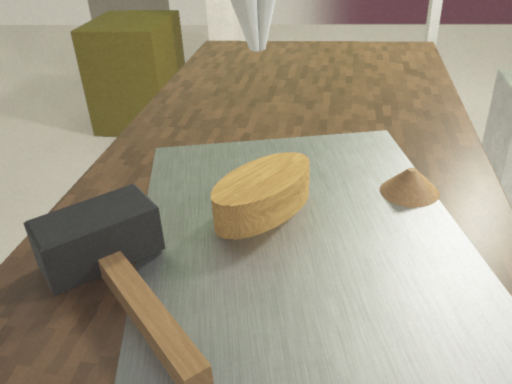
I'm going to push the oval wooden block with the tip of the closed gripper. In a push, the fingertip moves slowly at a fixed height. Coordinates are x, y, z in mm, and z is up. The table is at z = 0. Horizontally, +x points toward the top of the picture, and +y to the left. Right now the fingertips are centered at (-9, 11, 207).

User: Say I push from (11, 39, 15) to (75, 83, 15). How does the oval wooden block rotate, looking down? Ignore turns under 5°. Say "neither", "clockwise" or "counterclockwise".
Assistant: clockwise
